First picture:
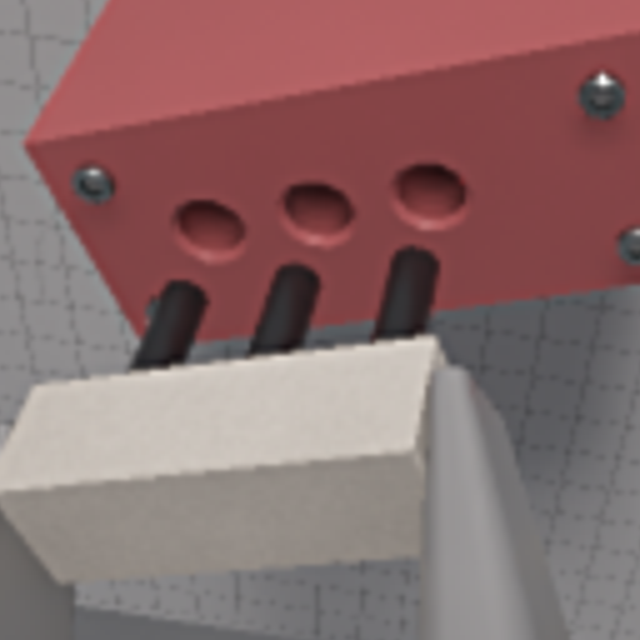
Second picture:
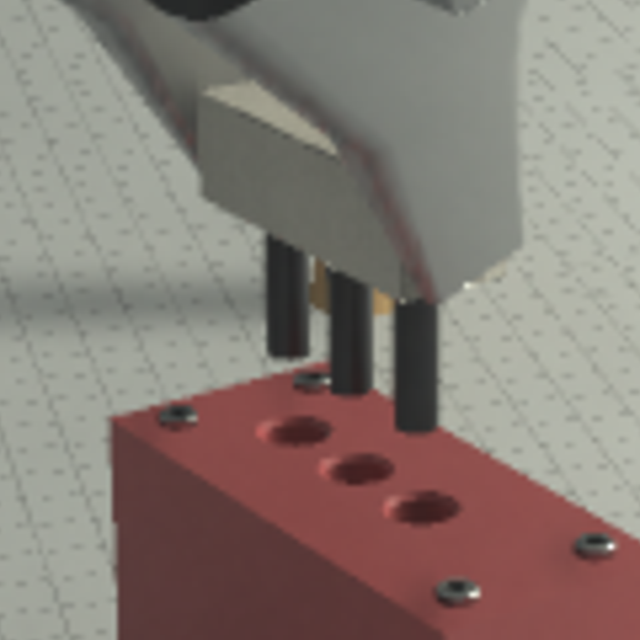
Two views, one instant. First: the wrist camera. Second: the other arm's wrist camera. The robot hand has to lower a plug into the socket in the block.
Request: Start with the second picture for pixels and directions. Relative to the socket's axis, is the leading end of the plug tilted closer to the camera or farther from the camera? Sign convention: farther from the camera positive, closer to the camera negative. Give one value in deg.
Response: 0

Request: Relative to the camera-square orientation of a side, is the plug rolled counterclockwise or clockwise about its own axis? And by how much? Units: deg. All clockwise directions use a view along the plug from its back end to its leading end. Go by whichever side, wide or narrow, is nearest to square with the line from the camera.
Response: Counterclockwise, 34°
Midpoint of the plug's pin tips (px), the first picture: (297, 281)
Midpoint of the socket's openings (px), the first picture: (317, 214)
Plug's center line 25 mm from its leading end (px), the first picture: (234, 480)
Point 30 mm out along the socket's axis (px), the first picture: (248, 434)
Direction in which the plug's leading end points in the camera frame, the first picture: [0.12, -0.69, 0.71]
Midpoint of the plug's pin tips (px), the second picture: (350, 388)
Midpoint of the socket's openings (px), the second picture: (356, 468)
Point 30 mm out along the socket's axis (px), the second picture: (355, 209)
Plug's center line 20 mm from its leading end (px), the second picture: (348, 213)
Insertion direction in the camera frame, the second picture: [-0.07, 0.90, 0.43]
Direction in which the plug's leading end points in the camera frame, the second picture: [-0.07, 0.90, 0.42]
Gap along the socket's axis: 9.6 mm
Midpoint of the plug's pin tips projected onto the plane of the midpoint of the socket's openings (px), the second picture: (351, 468)
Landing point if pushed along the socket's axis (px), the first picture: (316, 219)
